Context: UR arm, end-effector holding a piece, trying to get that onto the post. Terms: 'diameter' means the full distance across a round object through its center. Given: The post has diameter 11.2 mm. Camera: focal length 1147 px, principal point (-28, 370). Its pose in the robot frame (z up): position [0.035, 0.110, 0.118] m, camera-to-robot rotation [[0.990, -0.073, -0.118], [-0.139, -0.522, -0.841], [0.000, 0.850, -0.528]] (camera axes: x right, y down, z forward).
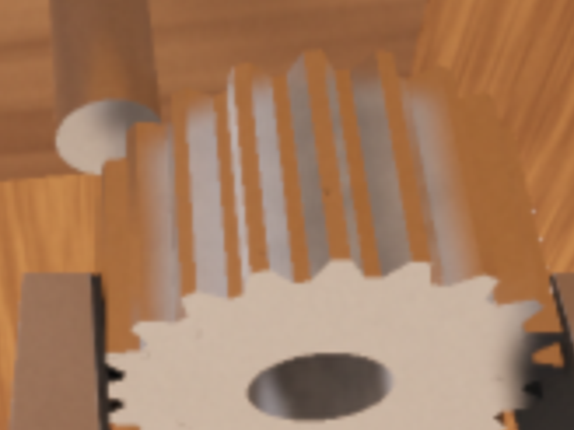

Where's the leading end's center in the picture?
(297, 198)
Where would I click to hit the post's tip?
(109, 138)
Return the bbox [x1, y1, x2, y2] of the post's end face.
[56, 99, 163, 174]
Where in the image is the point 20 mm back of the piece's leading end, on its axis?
(317, 373)
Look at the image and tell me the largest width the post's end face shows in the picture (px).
108 px
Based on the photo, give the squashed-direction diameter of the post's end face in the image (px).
74 px
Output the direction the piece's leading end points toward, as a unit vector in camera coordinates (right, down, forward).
[0.05, -0.87, 0.50]
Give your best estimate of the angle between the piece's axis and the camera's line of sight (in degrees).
53 degrees
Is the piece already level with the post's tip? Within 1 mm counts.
No
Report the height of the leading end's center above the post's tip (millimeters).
9.2 mm
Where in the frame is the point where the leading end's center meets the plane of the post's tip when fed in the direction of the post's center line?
(283, 129)
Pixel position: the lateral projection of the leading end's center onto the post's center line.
(115, 206)
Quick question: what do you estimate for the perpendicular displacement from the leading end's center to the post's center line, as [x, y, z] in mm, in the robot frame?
[-17.8, 1.2, 0.0]
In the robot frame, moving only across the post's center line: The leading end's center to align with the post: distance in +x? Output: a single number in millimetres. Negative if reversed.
-17.8
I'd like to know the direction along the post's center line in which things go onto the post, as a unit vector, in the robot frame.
[0.00, 0.00, -1.00]
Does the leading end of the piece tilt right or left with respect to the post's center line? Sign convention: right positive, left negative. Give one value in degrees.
3
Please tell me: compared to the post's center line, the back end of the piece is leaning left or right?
Left
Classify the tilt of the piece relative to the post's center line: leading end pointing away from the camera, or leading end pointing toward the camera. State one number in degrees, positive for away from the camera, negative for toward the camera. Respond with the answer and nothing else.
-1
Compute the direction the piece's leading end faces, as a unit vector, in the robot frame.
[0.05, 0.03, -1.00]
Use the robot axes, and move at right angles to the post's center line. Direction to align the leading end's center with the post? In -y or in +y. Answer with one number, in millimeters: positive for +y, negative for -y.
1.2
